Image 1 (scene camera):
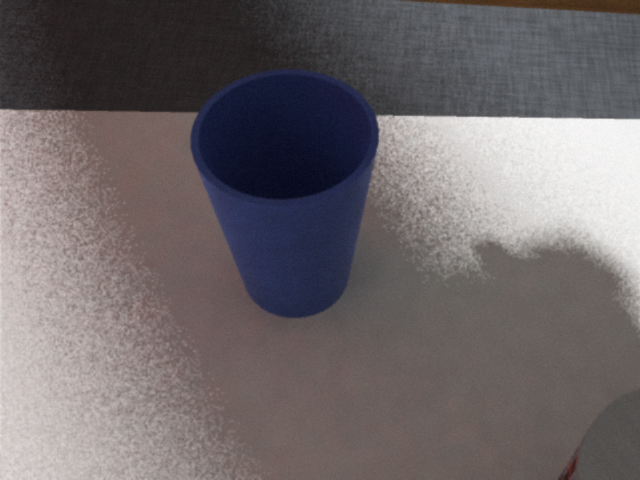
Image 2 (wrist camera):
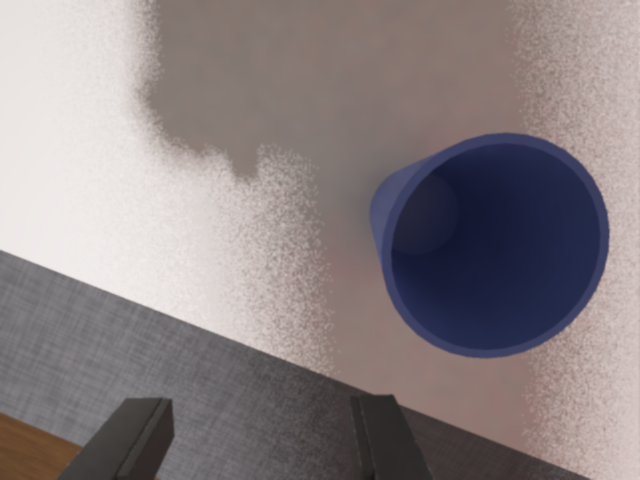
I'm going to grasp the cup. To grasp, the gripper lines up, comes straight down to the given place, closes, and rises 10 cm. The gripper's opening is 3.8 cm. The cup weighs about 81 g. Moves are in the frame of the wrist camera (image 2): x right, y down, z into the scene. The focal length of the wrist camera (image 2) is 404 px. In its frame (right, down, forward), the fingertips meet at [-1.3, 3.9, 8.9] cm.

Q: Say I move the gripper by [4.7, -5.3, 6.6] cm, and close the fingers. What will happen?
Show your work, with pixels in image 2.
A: Open fingertips: [360, 203] and [459, 203]
Their height above the table: 9.3 cm
Way in: clear.
The fingers overlap it by 1.5 cm from their tips.
Width at the pads: 0.9 cm
Once gripped, the pads press on it about 5° from head-on.
Weight: about 81 g
Center of mass: [443, 226], 3.9 cm horizontally from the middle of where it's gripped
The pads can hold that.
Answer: It's held firmly, and lifts cleanly.

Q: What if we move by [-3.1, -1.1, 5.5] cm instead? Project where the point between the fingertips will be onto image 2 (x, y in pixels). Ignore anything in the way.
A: [198, 316]

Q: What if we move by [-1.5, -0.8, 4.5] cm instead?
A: [235, 333]

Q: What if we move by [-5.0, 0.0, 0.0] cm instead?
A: [36, 415]

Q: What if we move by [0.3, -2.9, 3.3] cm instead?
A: [286, 271]

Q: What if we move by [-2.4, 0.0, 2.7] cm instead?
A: [192, 374]

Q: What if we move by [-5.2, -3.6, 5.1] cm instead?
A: [132, 248]

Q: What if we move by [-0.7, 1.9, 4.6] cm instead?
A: [258, 411]
